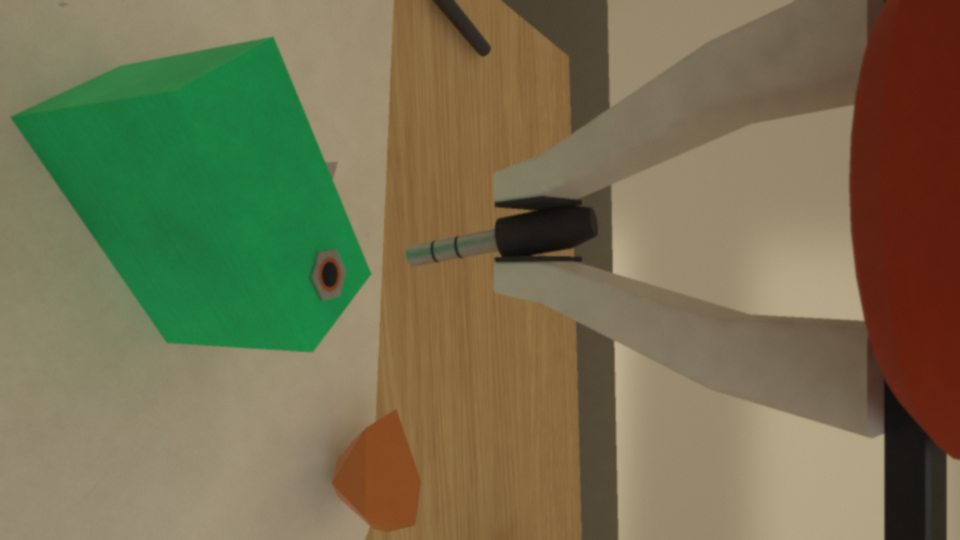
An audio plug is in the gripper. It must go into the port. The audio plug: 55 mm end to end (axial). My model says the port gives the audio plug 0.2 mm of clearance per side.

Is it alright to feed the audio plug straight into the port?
No. Swing the audio plug's rear end 8.8° down in the image, pivoting on its tip. Shift the audio plug 4.7 mm down in the image and 28.7 mm toward the camera. Then guide it straight in.
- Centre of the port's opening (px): (329, 274)
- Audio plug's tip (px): (408, 256)
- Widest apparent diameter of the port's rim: 26 px
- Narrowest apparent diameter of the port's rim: 16 px
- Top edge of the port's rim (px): (329, 261)
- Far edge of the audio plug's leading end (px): (412, 256)
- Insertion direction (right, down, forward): [-0.92, 0.00, 0.39]
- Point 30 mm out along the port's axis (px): (435, 274)
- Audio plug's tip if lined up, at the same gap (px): (351, 274)
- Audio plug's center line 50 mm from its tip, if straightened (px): (576, 255)
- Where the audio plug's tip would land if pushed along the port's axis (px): (389, 256)
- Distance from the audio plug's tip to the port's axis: 29.1 mm
